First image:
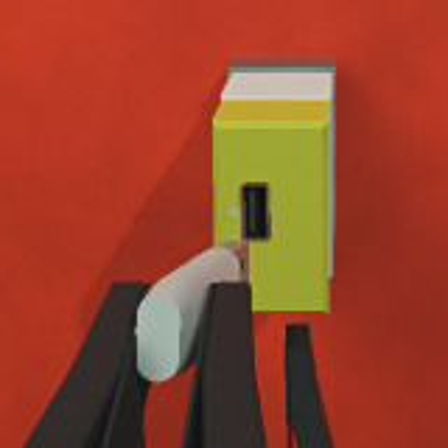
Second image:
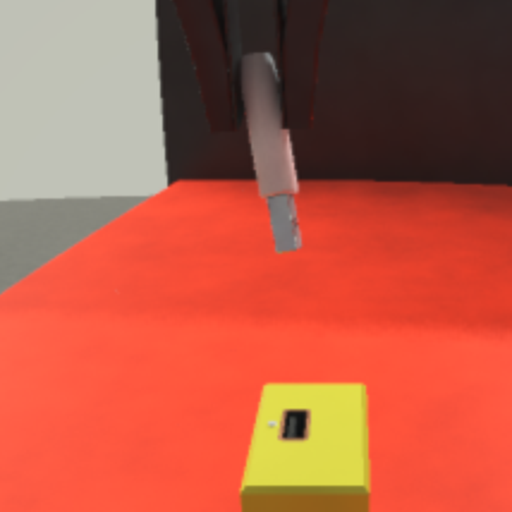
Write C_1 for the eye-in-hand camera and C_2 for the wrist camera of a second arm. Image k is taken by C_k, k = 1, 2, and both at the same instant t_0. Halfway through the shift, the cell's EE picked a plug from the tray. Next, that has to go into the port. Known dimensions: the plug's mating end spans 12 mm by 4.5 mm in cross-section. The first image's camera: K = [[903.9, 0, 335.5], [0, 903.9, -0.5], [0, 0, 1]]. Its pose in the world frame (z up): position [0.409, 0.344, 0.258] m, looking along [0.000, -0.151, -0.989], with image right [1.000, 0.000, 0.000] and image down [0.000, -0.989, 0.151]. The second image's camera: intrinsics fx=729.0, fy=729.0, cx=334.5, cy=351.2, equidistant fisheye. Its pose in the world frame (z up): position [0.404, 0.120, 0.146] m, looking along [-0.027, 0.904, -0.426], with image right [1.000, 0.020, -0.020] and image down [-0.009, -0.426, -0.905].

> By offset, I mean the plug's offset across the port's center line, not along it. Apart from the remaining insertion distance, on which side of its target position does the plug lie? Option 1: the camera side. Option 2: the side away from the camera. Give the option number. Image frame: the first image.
1
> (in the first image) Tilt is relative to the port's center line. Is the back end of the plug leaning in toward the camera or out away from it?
toward
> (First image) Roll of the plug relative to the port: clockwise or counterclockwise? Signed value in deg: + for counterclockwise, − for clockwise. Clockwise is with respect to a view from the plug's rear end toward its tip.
0
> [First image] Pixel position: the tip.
(237, 273)
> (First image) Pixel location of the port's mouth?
(255, 212)
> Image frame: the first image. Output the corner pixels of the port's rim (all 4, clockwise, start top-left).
(244, 186), (266, 186), (266, 238), (244, 238)
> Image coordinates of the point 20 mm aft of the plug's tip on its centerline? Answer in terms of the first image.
(205, 299)
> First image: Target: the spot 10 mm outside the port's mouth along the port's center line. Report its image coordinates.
(251, 230)
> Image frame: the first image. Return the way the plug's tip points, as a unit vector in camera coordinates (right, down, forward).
[0.15, 0.09, 0.98]
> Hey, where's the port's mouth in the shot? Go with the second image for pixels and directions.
(295, 424)
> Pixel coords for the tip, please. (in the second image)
(289, 250)
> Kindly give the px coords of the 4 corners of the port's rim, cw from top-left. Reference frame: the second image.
(286, 410), (307, 410), (304, 438), (282, 438)
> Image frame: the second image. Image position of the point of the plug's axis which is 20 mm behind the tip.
(273, 158)
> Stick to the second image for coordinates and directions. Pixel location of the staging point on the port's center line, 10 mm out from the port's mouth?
(293, 386)
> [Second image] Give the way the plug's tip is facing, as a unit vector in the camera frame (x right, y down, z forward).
[0.17, 0.97, 0.19]
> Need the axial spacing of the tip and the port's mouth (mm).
40
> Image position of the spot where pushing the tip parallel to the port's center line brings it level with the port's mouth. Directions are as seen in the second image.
(297, 414)
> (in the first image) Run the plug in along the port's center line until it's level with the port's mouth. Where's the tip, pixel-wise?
(256, 194)
